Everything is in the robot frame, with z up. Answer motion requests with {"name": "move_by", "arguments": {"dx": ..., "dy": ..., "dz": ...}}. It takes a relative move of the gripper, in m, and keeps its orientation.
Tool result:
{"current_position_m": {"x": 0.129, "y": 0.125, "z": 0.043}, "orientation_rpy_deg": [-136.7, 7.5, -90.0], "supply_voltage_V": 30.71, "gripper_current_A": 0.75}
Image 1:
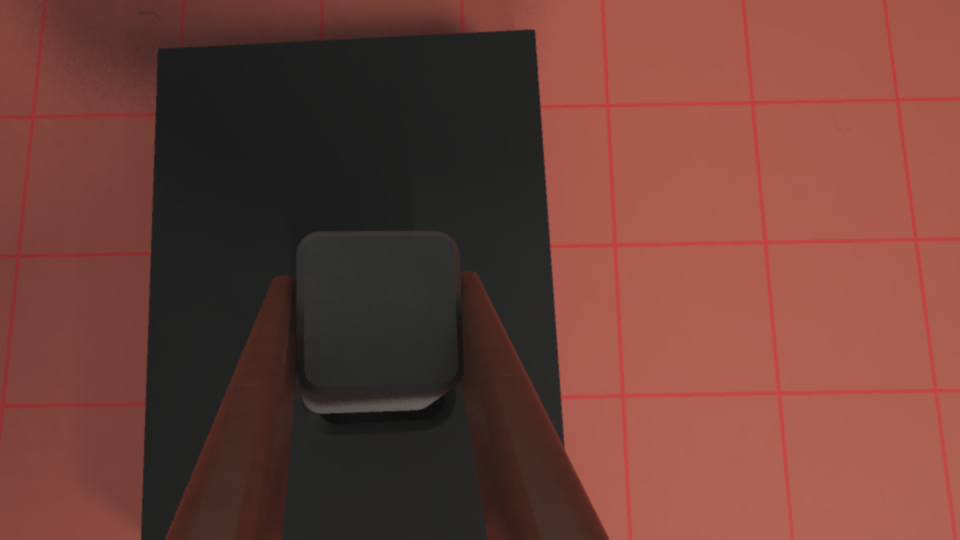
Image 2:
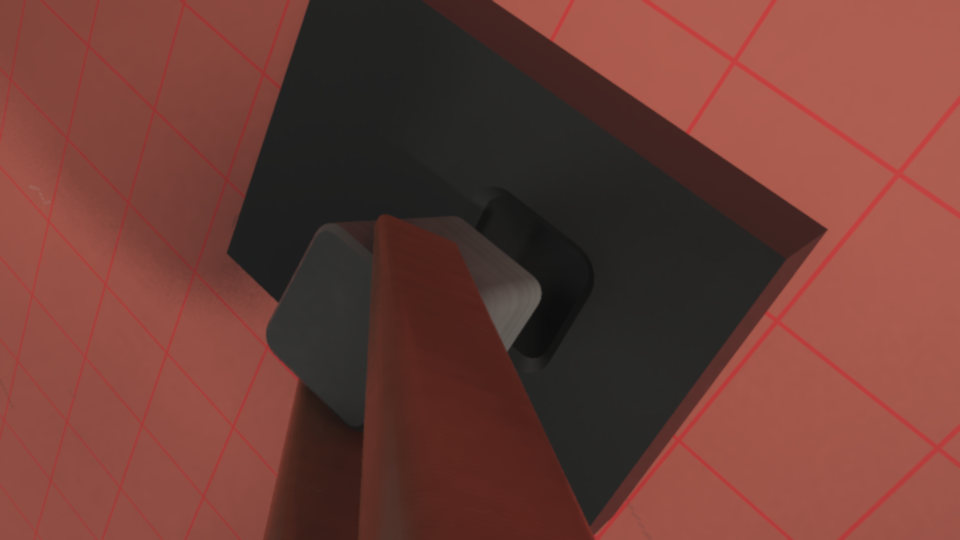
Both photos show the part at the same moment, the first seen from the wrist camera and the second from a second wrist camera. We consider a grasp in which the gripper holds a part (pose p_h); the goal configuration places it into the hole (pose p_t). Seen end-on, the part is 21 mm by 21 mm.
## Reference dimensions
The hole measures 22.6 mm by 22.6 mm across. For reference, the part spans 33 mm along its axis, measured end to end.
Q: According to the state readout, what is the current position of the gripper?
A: {"x": 0.129, "y": 0.125, "z": 0.043}
